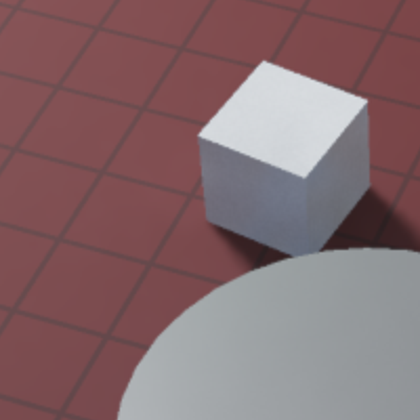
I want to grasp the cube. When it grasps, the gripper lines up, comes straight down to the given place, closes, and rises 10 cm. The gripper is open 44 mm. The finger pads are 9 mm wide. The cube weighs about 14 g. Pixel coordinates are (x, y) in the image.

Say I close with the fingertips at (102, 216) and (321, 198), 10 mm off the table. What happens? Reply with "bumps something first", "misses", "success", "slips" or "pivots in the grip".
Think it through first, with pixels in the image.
Way in: a finger hits the cube at (321, 159).
Answer: bumps something first
